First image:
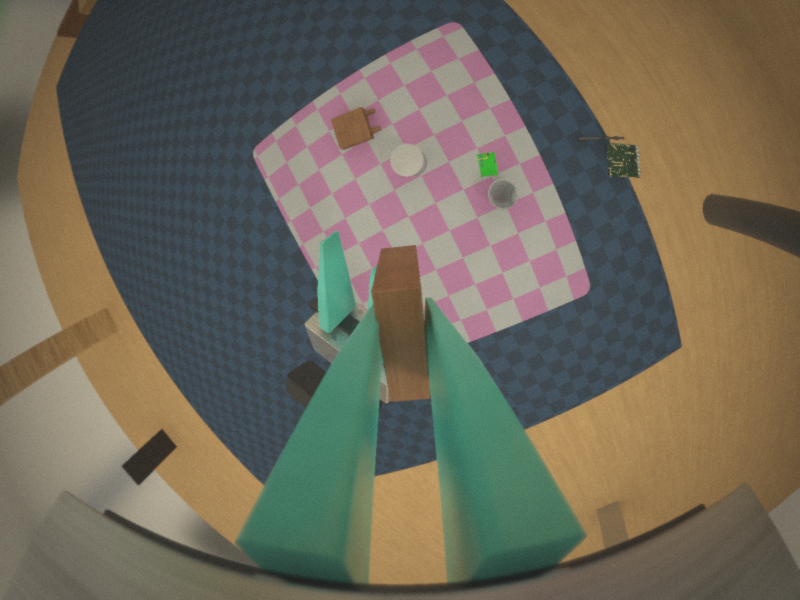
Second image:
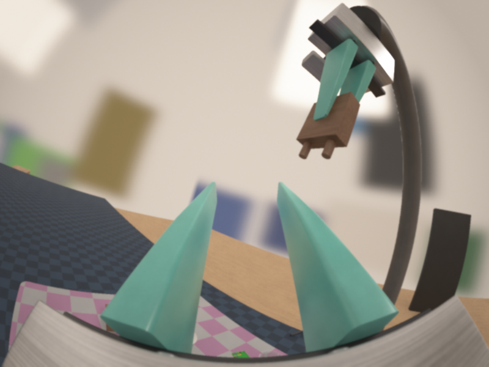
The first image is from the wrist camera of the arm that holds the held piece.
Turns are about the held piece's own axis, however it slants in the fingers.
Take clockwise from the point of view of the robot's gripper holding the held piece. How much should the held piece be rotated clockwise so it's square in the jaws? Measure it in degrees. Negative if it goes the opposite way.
+7
